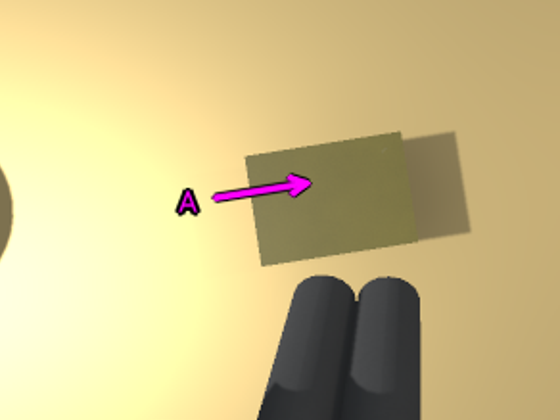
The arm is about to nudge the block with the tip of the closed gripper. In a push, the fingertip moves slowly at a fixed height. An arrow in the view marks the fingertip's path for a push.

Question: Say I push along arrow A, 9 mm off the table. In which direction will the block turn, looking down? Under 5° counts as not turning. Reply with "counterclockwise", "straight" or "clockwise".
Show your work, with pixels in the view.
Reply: The push goes from (216, 197) to (306, 183).
In the view, it goes mostly right.
The center of mass is at (335, 200).
The push's line passes above the center of mass.
Pushing right, above the center of mass, turns it clockwise.
Answer: clockwise
